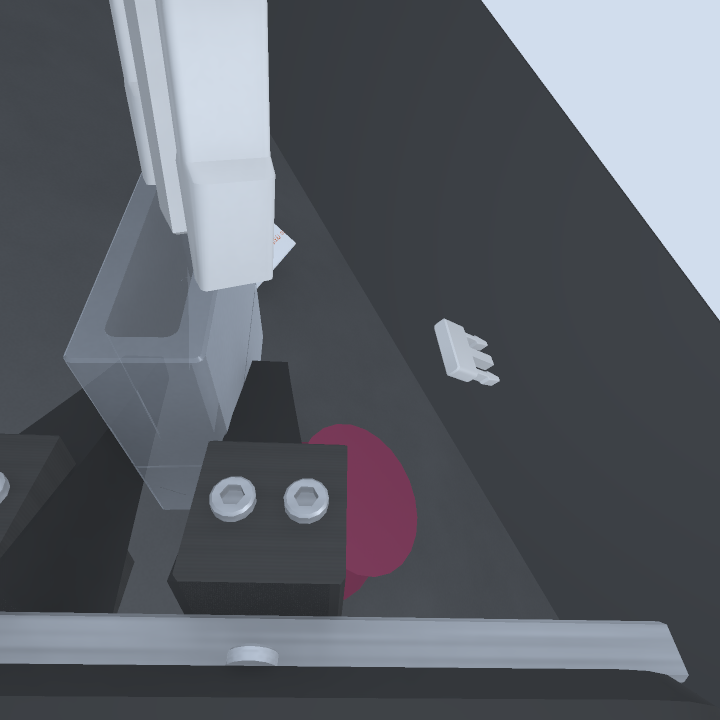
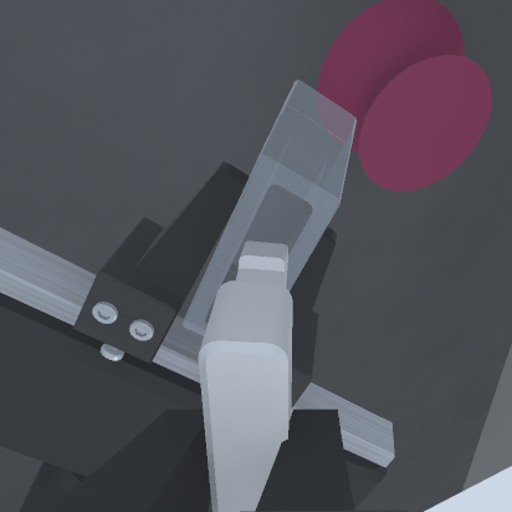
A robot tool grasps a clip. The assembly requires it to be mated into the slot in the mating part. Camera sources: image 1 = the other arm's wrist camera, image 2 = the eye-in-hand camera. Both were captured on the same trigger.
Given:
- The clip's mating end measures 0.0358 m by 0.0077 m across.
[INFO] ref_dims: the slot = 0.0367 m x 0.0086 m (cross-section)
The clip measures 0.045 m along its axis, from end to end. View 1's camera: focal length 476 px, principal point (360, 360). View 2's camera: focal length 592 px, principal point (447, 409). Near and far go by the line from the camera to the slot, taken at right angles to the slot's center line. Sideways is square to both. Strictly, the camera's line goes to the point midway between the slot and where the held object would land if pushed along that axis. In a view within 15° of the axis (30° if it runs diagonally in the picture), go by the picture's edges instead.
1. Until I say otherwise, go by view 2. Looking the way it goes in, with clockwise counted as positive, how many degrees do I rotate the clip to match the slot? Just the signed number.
+25
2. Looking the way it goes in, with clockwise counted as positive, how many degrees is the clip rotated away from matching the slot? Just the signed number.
-25
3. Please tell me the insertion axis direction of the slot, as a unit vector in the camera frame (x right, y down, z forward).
[-0.04, -0.69, 0.72]
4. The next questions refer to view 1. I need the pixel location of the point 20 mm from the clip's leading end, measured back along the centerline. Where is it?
(174, 26)
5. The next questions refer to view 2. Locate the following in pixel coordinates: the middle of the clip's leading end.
(267, 321)
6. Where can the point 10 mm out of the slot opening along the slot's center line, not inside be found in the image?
(244, 297)
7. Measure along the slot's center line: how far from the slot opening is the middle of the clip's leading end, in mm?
7 mm
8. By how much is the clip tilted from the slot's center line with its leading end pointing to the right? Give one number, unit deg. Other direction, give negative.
-4
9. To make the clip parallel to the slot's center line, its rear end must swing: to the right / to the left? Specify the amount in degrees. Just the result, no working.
Left, 4 deg
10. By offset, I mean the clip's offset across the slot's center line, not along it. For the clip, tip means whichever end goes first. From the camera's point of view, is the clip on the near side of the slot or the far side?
The far side.
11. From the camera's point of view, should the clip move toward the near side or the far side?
Toward the near side.
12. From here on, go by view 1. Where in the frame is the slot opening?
(169, 239)
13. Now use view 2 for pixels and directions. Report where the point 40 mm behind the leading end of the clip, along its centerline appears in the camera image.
(250, 448)
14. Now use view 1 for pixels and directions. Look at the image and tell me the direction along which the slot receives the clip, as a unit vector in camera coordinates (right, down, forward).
[-0.07, 0.62, 0.78]
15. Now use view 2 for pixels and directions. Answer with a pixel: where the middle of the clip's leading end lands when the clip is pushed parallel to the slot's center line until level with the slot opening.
(273, 301)
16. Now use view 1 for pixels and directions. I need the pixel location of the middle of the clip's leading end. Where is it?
(198, 220)
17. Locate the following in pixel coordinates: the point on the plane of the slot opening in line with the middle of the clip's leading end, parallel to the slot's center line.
(208, 263)
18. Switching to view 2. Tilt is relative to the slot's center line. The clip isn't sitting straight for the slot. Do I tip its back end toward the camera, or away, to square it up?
Away
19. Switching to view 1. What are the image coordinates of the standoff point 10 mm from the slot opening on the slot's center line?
(150, 174)
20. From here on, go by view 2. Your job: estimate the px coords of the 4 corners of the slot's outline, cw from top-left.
(271, 181), (315, 206), (241, 340), (202, 323)
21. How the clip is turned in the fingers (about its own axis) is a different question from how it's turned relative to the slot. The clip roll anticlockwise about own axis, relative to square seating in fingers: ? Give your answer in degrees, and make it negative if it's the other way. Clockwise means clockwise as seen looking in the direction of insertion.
-7
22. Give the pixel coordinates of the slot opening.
(255, 269)
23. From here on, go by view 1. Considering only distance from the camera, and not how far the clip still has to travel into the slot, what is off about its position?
It is too close to the camera
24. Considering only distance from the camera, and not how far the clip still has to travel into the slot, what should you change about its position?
Move it farther from the camera
